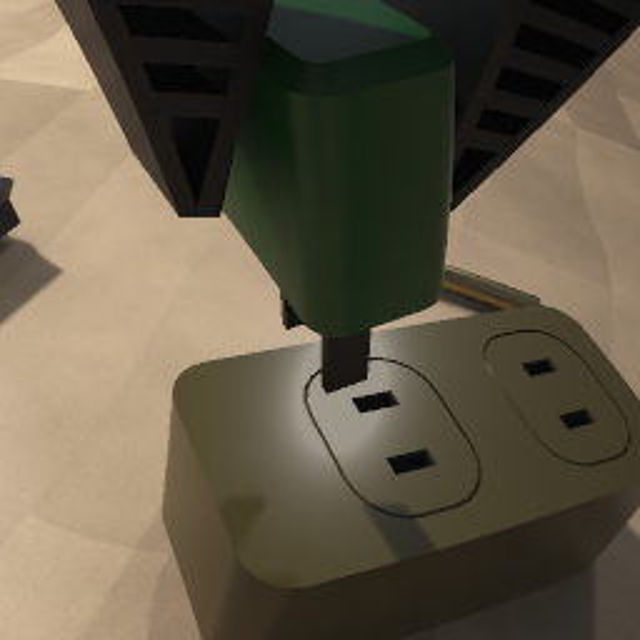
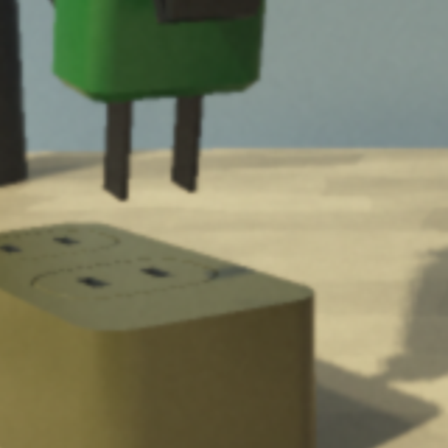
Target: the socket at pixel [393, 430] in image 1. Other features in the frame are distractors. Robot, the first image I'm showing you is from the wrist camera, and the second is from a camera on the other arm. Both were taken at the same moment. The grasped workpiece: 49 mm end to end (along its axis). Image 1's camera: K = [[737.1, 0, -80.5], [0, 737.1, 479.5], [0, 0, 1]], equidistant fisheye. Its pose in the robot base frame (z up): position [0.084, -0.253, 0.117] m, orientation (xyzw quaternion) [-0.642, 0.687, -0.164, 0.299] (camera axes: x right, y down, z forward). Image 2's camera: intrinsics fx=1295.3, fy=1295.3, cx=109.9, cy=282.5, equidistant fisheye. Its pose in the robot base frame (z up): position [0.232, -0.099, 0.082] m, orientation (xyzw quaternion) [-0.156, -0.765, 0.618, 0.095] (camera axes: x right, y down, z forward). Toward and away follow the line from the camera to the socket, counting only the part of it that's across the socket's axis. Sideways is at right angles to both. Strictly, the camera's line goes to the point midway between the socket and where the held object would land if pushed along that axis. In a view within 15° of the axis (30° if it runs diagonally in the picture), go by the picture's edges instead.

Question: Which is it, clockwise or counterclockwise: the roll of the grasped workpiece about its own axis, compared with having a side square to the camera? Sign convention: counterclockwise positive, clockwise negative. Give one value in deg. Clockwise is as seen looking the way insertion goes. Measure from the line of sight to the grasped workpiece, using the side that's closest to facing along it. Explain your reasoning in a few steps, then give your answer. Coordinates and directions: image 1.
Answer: Across its tip, its midline runs from (303, 359) to (343, 345)
Square to the camera, that would run from (301, 351) to (346, 353)
So it's rolled about 27° counterclockwise
Answer: 27
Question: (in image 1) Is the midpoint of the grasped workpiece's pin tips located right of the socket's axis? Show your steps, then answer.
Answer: Tip at (323, 352), socket at (393, 430)
Gap along the axis ≈ 17.5 mm
Pushed straight in, it lands at (301, 436)
Its miss has a component of 85.4 px left
Scale that way ≈ 6.24 px/mm
Offset = 85.4 / 6.24 = 13.7 mm
Answer: No
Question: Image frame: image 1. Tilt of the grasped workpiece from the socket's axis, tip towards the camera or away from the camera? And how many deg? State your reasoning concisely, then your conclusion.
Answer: If it were straight, the grasped workpiece would be seen about 50° from end-on
It's seen about 43° from end-on
Its rear end leans 50 - 43 = 7° towards the camera, so its tip points away from the camera
Answer: 7 degrees away
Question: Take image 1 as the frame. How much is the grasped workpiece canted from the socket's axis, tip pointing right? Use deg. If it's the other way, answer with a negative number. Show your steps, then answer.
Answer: Tip at (323, 352)
30 mm back along its center line: (316, 163)
If it were straight, that would be at (362, 154)
The difference has a component of 40.6 px left
At about 8.91 px/mm, that's 40.6 / 8.91 = 4.6 mm
Its rear end leans asin(4.6 / 30) = 9° that way, so its tip points right
Answer: 9
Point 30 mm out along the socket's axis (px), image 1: (448, 277)
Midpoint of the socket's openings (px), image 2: (124, 277)
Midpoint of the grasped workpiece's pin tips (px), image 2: (149, 192)
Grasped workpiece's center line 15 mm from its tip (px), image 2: (155, 104)
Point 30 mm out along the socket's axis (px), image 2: (116, 109)
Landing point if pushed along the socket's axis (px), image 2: (154, 295)
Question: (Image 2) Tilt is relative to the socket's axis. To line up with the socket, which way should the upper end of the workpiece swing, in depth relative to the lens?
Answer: Away from the lens
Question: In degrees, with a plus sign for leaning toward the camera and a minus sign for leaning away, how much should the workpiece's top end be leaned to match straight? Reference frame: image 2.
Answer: -11°
